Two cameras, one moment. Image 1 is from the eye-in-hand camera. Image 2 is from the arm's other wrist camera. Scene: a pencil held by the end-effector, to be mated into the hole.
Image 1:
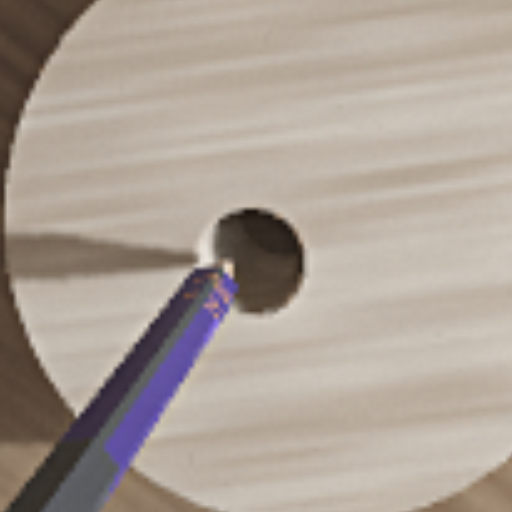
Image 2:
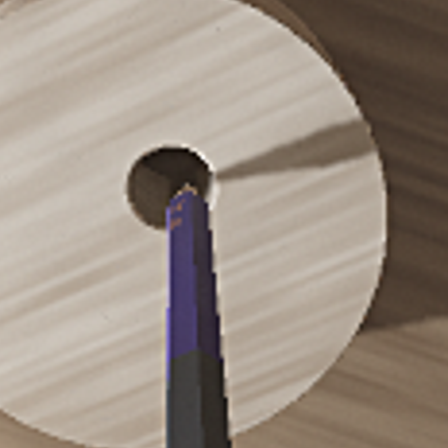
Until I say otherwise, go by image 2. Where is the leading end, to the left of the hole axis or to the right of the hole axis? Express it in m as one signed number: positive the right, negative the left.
0.0026
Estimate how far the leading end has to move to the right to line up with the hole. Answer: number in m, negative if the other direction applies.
-0.0026
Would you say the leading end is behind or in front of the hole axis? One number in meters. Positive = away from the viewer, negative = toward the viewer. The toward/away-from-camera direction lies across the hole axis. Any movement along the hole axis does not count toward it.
-0.0005
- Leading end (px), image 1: [231, 261]
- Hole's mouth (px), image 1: [250, 262]
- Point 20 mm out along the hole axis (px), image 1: [221, 306]
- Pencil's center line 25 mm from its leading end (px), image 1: [191, 317]
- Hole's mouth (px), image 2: [171, 188]
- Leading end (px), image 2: [187, 185]
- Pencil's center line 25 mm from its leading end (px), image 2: [189, 236]
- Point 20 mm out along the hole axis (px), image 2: [171, 228]
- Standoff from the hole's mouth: 0.0001 m
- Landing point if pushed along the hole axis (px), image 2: [187, 185]
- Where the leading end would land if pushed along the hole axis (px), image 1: [231, 260]
